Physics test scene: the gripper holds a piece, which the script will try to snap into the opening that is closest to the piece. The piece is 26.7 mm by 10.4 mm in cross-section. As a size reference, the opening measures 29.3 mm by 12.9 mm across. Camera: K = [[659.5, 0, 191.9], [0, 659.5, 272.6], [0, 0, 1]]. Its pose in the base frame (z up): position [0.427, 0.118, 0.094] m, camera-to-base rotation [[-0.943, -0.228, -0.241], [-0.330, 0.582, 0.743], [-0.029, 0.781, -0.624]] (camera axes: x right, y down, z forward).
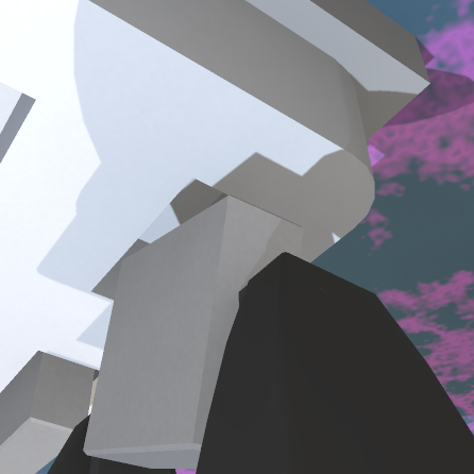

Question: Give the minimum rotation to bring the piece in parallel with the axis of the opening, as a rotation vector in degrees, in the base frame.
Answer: [18, -1, 0]
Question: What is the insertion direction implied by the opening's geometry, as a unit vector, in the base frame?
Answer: [0.00, 0.00, -1.00]
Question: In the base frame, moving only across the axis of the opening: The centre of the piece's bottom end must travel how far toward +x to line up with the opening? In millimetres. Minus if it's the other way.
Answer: 0.5
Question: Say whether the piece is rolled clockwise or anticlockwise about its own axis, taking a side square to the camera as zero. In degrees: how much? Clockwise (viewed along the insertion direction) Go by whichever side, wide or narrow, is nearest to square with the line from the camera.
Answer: 28.6° clockwise
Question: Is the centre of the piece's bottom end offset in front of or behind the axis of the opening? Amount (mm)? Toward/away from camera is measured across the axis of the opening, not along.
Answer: 10.3 mm in front
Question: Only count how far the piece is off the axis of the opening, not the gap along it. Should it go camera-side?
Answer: No.
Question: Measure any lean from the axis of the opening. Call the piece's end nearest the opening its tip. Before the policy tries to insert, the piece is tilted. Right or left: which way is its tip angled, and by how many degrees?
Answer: Right, 6.4 degrees
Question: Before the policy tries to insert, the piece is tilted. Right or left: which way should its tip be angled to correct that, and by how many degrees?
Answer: Left, 6.4 degrees
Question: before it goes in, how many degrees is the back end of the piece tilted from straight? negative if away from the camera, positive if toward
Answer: -16.8°
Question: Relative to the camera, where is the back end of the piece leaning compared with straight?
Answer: Away from the camera
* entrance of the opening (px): [175, 257]
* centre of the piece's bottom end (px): [203, 242]
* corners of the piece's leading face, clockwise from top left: [127, 257], [230, 194], [297, 224], [184, 278]
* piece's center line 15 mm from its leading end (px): [185, 356]
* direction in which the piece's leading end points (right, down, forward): [0.15, -0.92, 0.37]
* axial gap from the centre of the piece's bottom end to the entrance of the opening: 6.0 mm
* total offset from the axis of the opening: 11.0 mm
